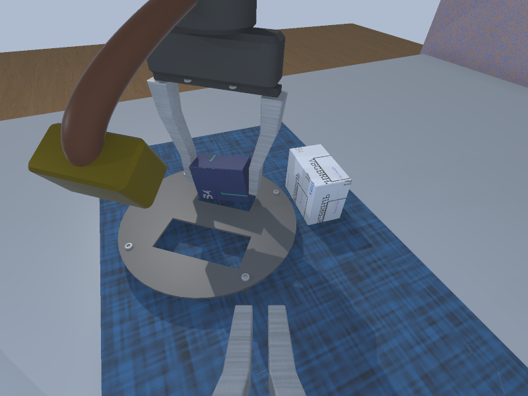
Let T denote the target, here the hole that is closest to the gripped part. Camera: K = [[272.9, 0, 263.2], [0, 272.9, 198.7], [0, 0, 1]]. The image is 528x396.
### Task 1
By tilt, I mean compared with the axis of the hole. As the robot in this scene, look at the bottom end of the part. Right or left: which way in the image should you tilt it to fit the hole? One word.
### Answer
left
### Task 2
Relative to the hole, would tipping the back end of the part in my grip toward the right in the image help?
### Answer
Yes
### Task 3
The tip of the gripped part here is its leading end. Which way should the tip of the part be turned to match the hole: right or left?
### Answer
Left
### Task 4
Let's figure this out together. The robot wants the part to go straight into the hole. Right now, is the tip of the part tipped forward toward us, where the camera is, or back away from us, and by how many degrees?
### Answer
Forward toward us, 3 degrees.
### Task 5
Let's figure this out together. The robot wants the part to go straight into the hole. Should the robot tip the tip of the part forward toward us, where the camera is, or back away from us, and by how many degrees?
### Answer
Back away from us, 3 degrees.
